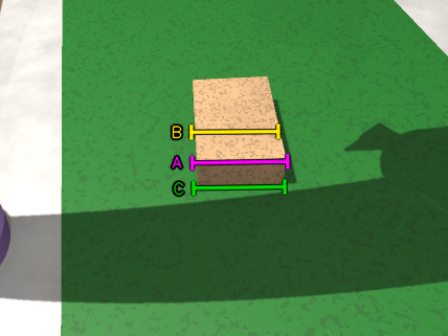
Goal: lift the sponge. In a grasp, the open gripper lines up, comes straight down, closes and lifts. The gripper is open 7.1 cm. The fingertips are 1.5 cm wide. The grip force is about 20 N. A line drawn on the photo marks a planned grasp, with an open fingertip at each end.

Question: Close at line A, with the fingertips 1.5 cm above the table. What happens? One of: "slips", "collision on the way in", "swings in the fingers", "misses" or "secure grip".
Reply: secure grip
